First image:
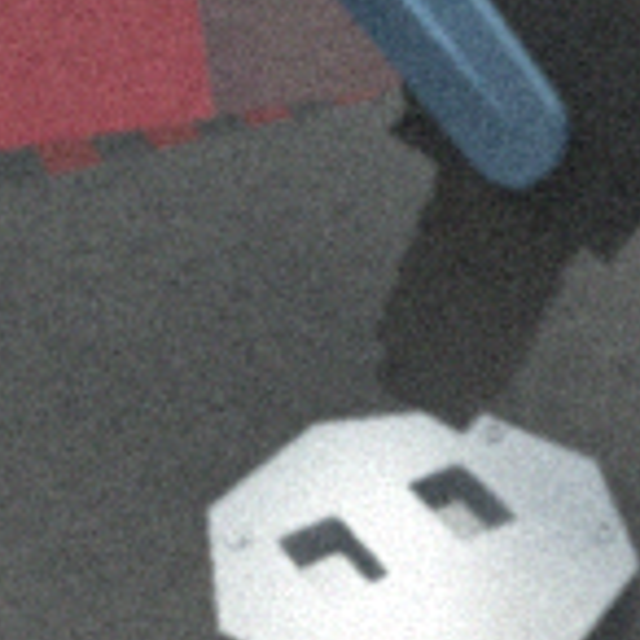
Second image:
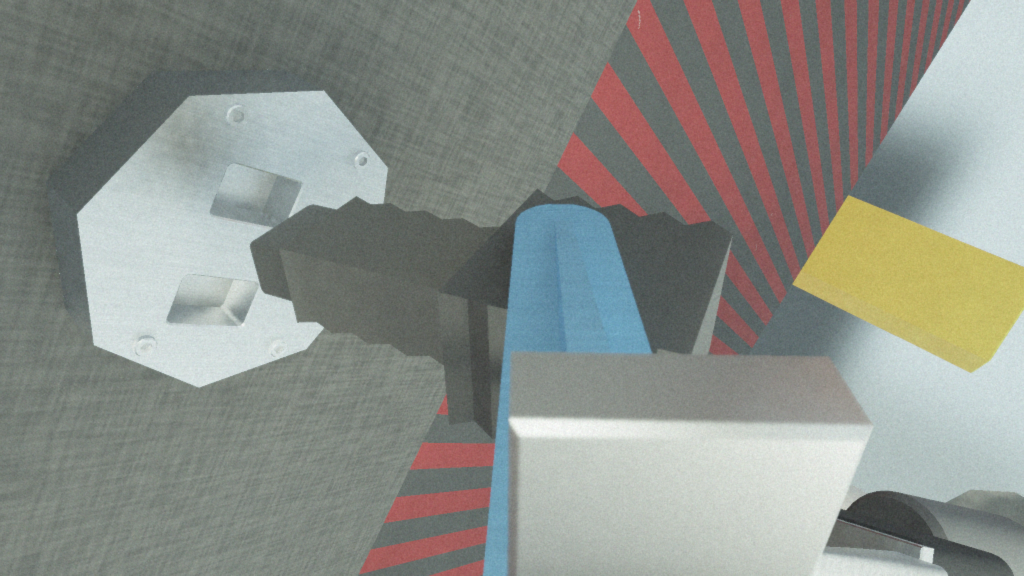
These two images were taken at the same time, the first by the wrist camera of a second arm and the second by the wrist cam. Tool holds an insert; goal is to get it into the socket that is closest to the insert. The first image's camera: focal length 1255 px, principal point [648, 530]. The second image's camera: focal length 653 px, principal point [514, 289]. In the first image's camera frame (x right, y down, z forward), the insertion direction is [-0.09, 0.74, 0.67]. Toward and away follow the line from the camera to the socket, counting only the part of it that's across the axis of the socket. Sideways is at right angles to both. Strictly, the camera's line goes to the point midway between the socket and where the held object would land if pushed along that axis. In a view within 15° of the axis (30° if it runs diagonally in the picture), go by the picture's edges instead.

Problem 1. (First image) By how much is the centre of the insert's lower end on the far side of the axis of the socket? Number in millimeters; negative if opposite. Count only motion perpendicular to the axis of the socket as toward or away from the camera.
4.0
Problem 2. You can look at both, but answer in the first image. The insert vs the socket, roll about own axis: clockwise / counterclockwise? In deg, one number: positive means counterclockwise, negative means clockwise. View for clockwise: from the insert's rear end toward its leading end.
33
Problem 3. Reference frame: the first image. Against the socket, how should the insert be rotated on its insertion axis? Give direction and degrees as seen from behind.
Clockwise 33°
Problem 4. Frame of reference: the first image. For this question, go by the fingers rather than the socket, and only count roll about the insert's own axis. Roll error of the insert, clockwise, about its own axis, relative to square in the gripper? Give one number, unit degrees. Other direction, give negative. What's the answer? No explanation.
-3
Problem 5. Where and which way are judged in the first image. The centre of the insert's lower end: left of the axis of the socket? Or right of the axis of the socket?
left
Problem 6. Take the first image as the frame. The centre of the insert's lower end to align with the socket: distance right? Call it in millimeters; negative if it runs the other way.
6.0
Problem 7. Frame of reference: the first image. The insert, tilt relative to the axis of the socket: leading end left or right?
left
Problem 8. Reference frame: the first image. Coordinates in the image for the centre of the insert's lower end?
[430, 395]
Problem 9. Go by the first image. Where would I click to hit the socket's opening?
[461, 500]
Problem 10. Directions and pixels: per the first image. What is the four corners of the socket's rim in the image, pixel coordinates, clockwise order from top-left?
[404, 484], [459, 460], [518, 516], [463, 542]
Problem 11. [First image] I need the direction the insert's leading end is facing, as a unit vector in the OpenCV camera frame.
[-0.43, 0.68, 0.60]
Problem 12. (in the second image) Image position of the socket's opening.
[259, 198]
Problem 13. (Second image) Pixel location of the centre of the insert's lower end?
[286, 246]
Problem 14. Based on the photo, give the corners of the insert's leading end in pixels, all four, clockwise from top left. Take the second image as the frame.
[248, 243], [310, 203], [319, 249], [261, 292]
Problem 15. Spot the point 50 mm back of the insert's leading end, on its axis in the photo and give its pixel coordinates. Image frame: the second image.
[479, 295]
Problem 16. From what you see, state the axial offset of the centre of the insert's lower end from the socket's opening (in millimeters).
24.7 mm
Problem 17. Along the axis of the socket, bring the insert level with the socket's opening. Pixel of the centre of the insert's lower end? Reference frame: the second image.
[232, 203]
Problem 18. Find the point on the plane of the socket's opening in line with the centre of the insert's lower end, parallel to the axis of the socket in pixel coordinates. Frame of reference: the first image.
[432, 488]
